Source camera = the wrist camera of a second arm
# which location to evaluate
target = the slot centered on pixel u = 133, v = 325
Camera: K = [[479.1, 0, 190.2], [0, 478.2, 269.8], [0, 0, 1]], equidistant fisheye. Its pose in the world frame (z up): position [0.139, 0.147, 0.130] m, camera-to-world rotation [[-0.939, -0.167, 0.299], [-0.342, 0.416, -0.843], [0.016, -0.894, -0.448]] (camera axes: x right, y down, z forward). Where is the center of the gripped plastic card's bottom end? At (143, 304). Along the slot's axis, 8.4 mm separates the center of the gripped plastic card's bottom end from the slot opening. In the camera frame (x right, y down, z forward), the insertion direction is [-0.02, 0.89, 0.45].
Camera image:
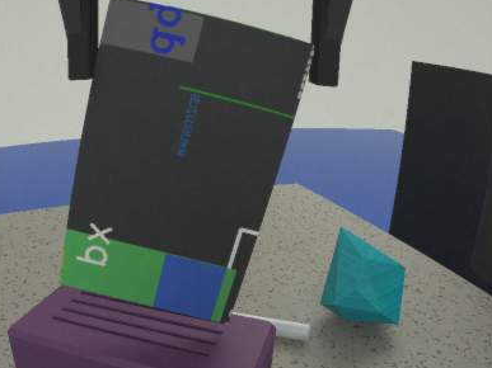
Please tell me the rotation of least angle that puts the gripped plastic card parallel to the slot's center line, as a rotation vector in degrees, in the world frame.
[-4, 12, 0]

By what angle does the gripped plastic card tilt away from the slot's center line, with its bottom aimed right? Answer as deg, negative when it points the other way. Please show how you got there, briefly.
Bottom at (143, 304)
50 mm back along its center line: (180, 146)
If it were straight, that would be at (138, 142)
The difference has a component of 41.5 px right
At about 3.75 px/mm, that's 41.5 / 3.75 = 11.1 mm
Its upper end leans asin(11.1 / 50) = 13° that way, so its bottom points left
Answer: -13

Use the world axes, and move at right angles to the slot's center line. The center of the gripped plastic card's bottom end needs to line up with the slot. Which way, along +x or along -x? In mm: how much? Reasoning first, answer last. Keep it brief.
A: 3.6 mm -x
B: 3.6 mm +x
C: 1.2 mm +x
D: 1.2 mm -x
Move right ≈ -3.3 mm, along [-0.89, -0.45, 0.00]
Move to the far side ≈ 1.5 mm, along [0.45, -0.89, 0.00]
x: -3.3 × -0.89 + 1.5 × 0.45 = 3.6 mm
Answer: B

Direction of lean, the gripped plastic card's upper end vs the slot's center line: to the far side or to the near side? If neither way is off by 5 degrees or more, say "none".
none

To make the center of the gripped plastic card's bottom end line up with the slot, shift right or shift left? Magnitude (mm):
left, 3.3 mm

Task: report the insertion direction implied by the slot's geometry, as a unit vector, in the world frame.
[0.00, 0.00, -1.00]

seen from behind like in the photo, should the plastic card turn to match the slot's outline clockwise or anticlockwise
clockwise

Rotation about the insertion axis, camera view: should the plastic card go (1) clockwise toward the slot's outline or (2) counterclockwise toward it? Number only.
1

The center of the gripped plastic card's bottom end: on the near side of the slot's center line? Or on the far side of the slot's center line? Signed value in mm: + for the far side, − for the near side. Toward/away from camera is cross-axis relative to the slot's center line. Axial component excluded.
-1.5

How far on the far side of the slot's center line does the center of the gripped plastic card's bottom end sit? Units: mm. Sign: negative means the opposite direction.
-1.5
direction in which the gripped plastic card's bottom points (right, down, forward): [-0.24, 0.87, 0.44]
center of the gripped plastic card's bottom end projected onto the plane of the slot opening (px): (144, 327)
